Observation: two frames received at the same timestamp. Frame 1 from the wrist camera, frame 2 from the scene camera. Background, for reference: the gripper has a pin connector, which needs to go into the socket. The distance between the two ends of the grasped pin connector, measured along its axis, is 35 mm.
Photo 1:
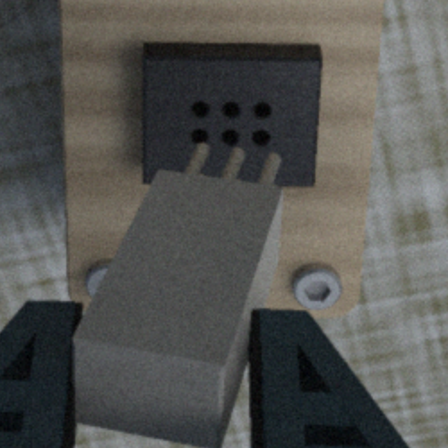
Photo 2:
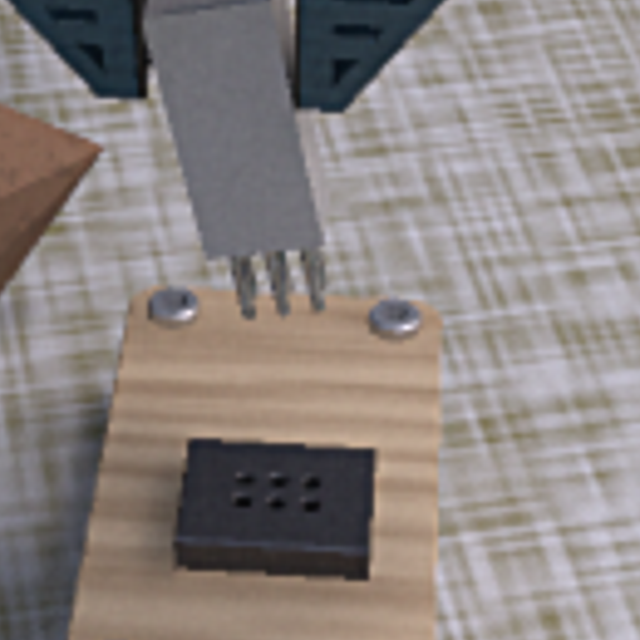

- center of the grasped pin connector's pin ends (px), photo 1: (237, 169)
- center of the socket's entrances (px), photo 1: (230, 124)
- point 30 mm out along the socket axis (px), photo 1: (238, 268)
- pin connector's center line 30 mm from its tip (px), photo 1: (162, 355)
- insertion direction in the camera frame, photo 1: [0.05, -0.42, 0.91]
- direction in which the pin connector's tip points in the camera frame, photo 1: [0.27, -0.42, 0.87]
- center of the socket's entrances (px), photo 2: (277, 491)
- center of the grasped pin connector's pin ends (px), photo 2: (286, 301)
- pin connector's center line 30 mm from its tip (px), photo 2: (221, 34)
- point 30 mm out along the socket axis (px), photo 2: (285, 250)
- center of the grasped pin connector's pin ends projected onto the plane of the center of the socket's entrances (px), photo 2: (280, 459)
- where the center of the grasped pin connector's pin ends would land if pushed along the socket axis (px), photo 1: (231, 82)
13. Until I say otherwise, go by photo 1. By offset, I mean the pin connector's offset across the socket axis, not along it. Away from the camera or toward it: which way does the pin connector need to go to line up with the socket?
away
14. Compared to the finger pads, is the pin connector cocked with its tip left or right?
right
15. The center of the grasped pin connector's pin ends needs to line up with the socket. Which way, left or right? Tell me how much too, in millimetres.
0 mm
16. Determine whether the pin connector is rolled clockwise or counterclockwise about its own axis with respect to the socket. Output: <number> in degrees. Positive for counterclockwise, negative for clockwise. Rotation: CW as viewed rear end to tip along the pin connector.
-1.2
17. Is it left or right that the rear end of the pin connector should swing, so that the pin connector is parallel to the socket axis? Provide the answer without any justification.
right
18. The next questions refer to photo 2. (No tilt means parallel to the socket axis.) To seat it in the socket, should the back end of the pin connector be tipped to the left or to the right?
right
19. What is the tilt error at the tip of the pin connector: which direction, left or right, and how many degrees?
Right, 12.8°
